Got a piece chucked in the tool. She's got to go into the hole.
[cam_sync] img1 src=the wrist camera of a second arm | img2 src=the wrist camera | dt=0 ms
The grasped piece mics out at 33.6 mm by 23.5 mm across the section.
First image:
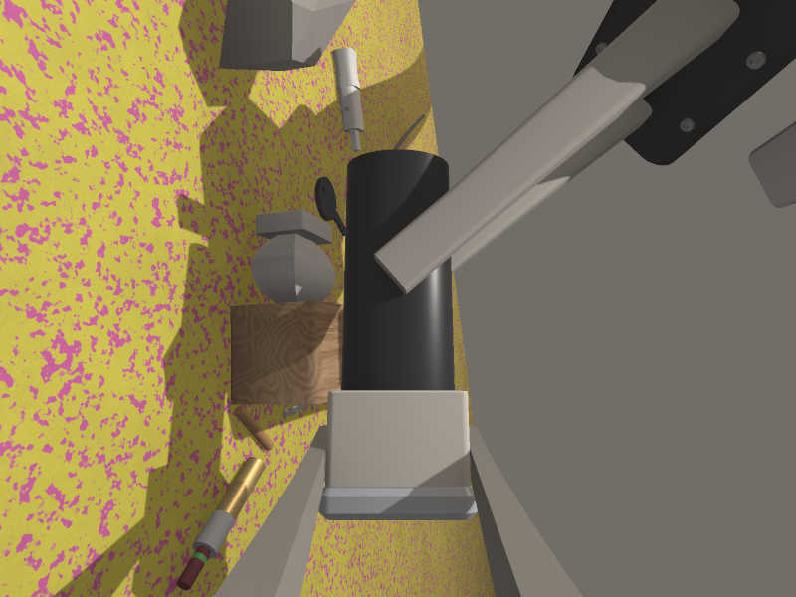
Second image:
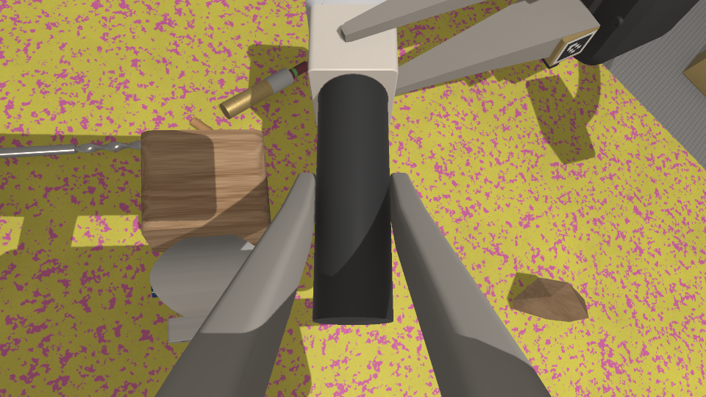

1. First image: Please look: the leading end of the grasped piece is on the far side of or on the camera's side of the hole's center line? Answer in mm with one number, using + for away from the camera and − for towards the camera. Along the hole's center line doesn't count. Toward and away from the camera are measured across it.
0.0
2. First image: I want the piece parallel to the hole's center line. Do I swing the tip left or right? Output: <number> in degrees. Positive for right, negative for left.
0
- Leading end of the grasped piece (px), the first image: (397, 390)
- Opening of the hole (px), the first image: (398, 391)
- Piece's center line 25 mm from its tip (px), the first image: (397, 308)
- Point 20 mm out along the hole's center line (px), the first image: (398, 324)
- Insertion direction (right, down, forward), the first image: [0.00, 0.98, -0.21]
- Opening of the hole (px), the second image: (353, 101)
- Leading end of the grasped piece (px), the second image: (353, 102)
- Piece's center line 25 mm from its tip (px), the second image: (353, 170)
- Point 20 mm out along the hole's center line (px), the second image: (353, 156)
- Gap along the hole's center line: 0.1 mm
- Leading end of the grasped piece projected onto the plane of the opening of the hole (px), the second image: (353, 101)
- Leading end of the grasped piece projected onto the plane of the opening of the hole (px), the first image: (397, 391)
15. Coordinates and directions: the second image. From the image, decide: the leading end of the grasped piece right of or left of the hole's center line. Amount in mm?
0.0 mm
